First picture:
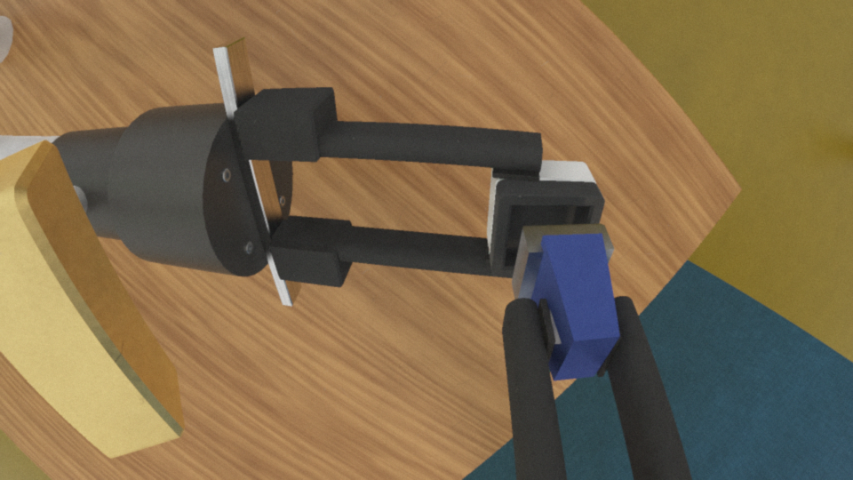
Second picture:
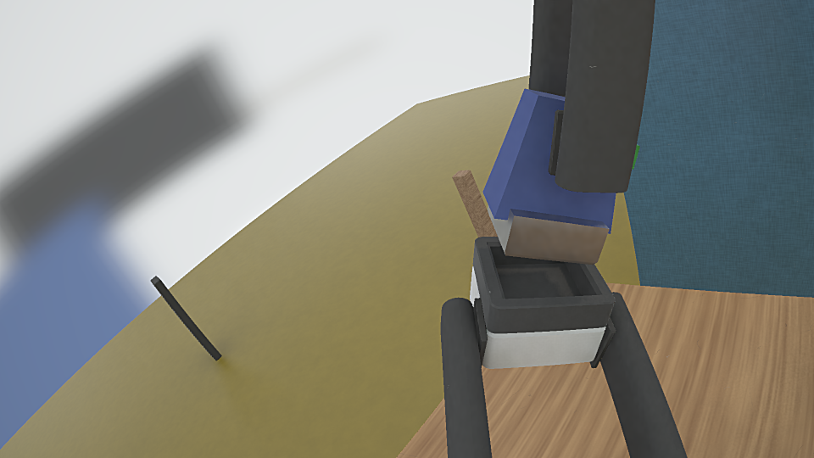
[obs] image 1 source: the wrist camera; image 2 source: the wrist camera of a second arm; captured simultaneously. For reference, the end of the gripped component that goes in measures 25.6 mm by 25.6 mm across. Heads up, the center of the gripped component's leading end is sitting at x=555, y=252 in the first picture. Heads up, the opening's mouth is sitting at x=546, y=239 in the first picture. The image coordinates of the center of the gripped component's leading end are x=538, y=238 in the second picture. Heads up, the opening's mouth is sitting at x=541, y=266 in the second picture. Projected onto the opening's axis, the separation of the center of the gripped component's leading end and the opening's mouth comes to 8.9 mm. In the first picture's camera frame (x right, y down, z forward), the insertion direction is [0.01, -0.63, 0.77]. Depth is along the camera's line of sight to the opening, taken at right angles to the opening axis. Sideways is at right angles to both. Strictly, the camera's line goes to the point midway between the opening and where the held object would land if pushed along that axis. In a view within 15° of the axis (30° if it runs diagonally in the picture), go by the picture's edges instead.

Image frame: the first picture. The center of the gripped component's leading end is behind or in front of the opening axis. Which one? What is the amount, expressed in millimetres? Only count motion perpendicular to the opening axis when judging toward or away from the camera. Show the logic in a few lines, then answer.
The first picture: leading end at x=555, y=252, opening at x=546, y=239
The second picture: leading end at x=538, y=238, opening at x=541, y=266
Let g be the gap along the axis, d the offset away from the first picture's camera, and s the offset to the right in the first picture
s ≈ 1.6 mm
In the first picture it looks 4.6 mm out along the axis: 0.66 g + 0.76 d - 0.01 s = 4.6
In the second picture it looks -2.3 mm across the axis (right is positive): 0.74 d - 0.68 s = -2.3
Solving: g = 8.9 mm, d = -1.6 mm
So: in front, 1.6 mm
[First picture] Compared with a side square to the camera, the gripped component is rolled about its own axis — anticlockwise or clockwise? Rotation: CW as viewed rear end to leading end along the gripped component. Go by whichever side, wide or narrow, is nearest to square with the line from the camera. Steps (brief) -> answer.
Across its leading end, its midline runs from x=518, y=253 to x=591, y=250
Square to the camera, that would run from x=518, y=263 to x=592, y=240
So it's rolled about 22° clockwise
So: clockwise
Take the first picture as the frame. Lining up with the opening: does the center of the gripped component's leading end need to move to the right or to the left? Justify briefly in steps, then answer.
Leading end at x=555, y=252, opening at x=546, y=239
Gap along the axis ≈ 8.9 mm
Pushed straight in, it lands at x=550, y=234
Its miss has a component of 4.9 px to the right
Scale that way ≈ 2.99 px/mm
Offset = 4.9 / 2.99 = 1.6 mm
So: left
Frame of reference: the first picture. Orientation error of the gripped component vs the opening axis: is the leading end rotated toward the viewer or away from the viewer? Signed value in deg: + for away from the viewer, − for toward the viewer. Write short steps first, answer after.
If it were straight, the gripped component would be seen about 43° from end-on
It's seen about 51° from end-on
Its rear end leans 51 - 43 = 8° away from the viewer, so its leading end points toward the viewer
So: -8
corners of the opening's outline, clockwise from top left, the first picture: x=512, y=206, x=591, y=208, x=575, y=267, x=504, y=268
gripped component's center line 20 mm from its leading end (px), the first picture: x=570, y=304
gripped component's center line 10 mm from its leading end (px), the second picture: x=547, y=204
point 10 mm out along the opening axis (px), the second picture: x=546, y=236
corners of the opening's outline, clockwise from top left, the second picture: x=490, y=243, x=569, y=242, x=598, y=292, x=505, y=296
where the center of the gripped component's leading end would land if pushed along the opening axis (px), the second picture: x=533, y=264
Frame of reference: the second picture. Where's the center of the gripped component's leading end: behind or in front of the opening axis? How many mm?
behind, 0.2 mm
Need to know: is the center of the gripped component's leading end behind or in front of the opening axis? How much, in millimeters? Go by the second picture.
behind, 0.2 mm
